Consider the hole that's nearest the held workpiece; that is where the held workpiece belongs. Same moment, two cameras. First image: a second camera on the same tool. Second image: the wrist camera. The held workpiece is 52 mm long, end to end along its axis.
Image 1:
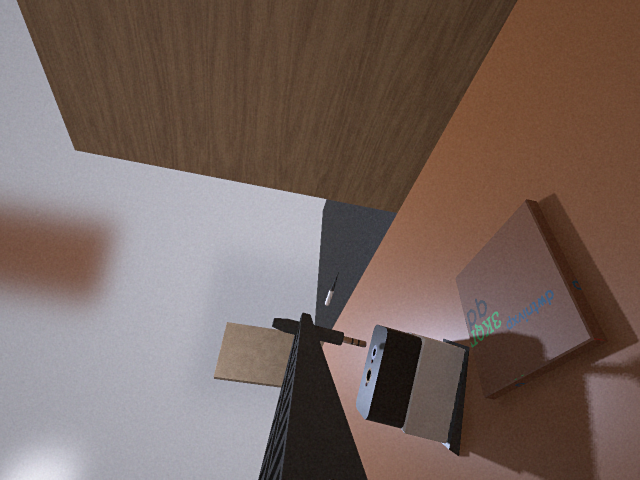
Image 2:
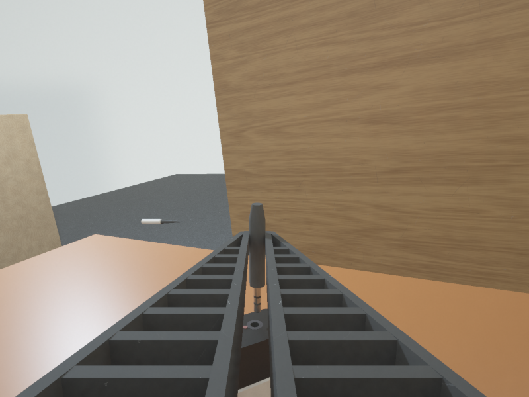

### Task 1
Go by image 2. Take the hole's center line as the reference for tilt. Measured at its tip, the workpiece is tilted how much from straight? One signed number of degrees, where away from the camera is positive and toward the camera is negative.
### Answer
+3°

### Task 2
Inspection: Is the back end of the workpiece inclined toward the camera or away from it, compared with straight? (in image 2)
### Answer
The back end is inclined 3° toward the camera.

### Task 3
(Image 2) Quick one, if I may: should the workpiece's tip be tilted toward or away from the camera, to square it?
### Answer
Toward

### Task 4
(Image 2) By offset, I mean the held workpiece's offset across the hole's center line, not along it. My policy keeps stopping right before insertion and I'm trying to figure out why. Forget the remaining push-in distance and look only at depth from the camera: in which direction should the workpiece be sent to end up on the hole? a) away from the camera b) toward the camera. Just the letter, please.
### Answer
b

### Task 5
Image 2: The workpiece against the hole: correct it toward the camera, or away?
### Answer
toward the camera

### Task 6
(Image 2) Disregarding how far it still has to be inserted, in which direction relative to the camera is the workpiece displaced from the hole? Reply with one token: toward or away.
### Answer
away

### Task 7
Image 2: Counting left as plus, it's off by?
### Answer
-1.3 mm

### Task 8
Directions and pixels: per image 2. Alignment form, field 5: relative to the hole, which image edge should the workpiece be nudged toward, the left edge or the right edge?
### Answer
Left edge
